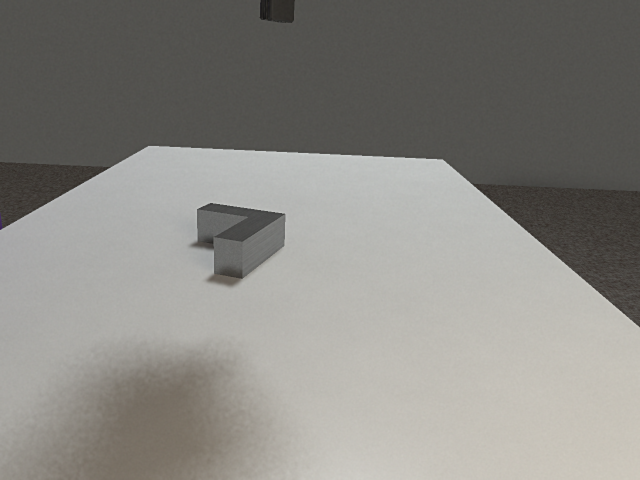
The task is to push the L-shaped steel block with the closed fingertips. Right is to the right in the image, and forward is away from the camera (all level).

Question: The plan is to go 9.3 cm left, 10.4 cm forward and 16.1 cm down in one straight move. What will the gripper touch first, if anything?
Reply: Nothing
